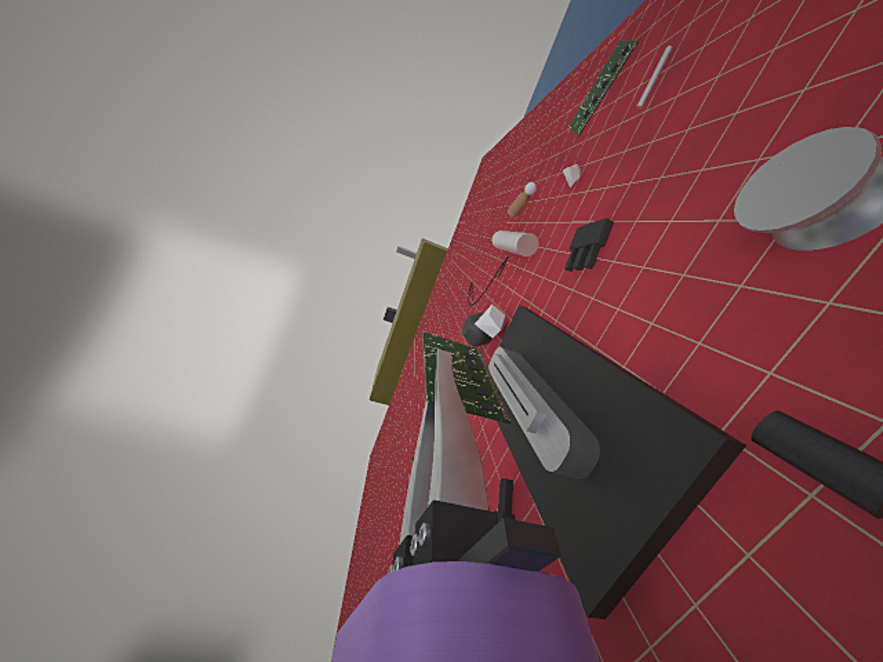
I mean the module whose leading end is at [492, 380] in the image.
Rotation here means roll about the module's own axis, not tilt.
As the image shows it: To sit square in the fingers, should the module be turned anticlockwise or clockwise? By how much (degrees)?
Clockwise, 9°
